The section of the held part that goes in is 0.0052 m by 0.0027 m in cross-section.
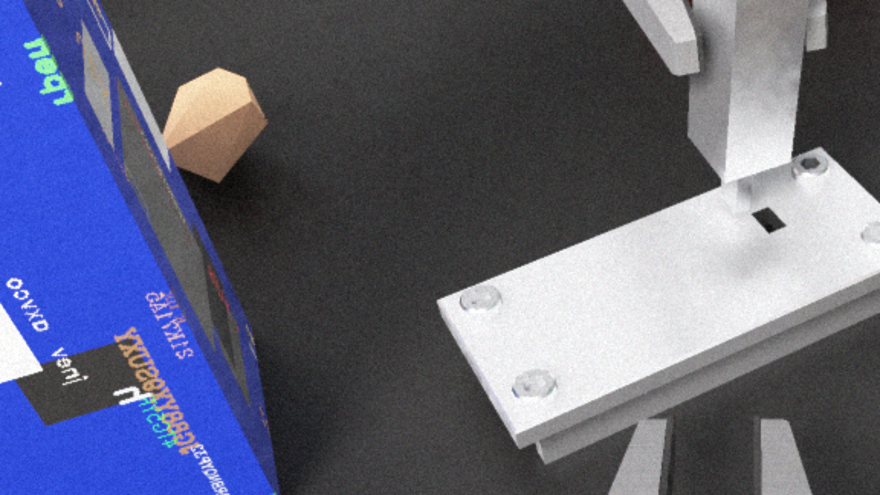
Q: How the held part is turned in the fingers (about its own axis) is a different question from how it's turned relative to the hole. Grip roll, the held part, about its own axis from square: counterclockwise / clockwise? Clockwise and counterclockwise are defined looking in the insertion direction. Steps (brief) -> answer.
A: Across its bottom, its midline runs from (727,205) to (741,200)
Square in the fingers, that would run from (726,203) to (742,201)
So it's rolled about 15° counterclockwise
Answer: Counterclockwise

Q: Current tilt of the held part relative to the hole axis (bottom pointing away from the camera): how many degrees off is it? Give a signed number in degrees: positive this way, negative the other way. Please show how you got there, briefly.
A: Bottom at (734,202)
30 mm back along its center line: (746,52)
If it were straight, that would be at (721,46)
The difference has a component of 6.3 px towards the camera
At about 3.74 px/mm, that's 6.3 / 3.74 = 1.7 mm
Its top leans asin(1.7 / 30) = 3° that way, so its bottom points away from the camera
Answer: +3

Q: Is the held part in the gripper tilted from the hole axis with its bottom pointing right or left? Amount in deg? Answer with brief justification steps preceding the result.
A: Bottom at (734,202)
30 mm back along its center line: (746,52)
If it were straight, that would be at (721,46)
The difference has a component of 23.9 px right
At about 6.76 px/mm, that's 23.9 / 6.76 = 3.5 mm
Its top leans asin(3.5 / 30) = 7° that way, so its bottom points left
Answer: Left, 7°

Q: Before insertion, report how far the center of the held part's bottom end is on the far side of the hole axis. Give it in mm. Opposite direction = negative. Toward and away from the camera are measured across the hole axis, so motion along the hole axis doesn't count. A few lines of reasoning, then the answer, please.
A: Bottom at (734,202), hole at (768,219)
Gap along the axis ≈ 0.5 mm
Pushed straight in, it lands at (734,205)
Its miss has a component of 17.3 px away from the camera
Scale that way ≈ 3.93 px/mm
Offset = 17.3 / 3.93 = 4.4 mm
Answer: +4.4

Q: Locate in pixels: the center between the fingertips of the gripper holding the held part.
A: (752,45)

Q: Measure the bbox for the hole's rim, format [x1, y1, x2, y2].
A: [750, 206, 787, 233]

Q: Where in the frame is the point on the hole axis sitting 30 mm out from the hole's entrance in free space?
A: (759,63)

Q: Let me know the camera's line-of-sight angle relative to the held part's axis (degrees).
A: 48°
